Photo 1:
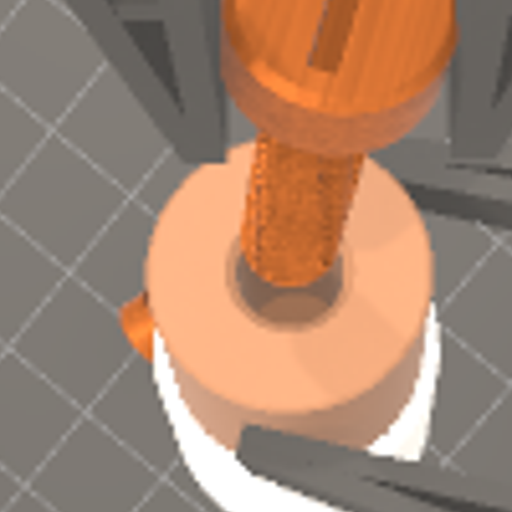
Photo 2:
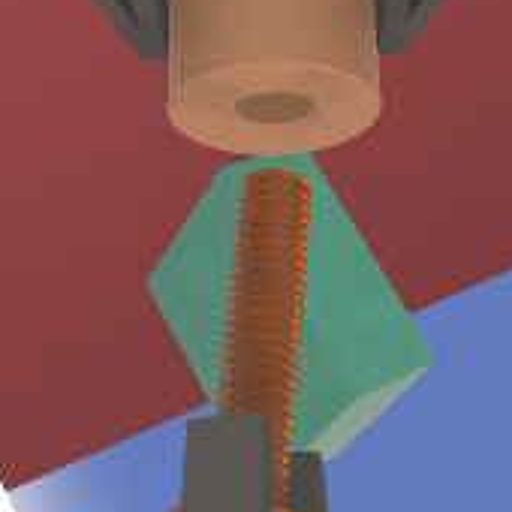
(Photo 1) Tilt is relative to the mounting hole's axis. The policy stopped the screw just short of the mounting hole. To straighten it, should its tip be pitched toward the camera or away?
Its tip should be pitched away from the camera.

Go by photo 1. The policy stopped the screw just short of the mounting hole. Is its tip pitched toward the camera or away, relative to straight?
Its tip is pitched toward the camera.

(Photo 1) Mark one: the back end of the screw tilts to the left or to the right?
right
